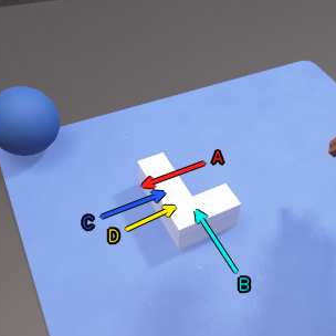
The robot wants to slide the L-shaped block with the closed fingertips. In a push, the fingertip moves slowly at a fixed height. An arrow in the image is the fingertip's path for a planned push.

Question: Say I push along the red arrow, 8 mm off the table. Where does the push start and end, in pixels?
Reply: From (203, 163) to (143, 185)

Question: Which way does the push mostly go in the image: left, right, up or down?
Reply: left

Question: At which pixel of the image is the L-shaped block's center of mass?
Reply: (183, 202)

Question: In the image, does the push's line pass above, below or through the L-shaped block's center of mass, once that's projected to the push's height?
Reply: Above it

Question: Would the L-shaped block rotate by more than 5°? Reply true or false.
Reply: true
